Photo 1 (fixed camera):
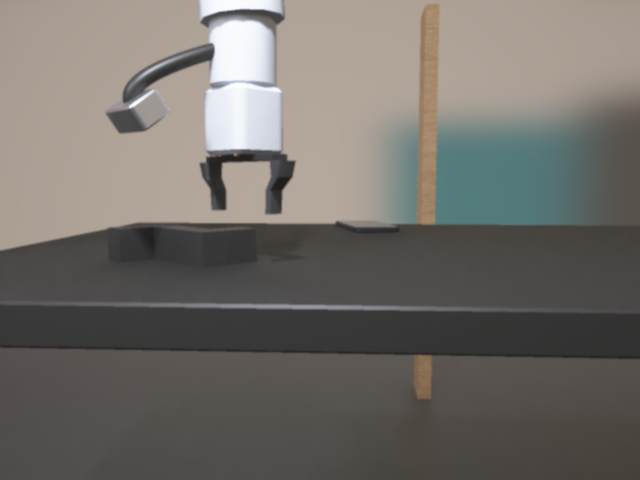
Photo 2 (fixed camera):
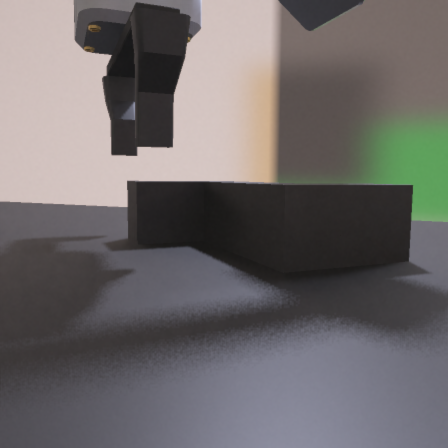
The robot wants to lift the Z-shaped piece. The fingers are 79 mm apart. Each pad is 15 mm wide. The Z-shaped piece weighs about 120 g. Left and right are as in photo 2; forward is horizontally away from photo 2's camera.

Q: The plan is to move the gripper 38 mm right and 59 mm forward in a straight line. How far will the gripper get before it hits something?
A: All the way
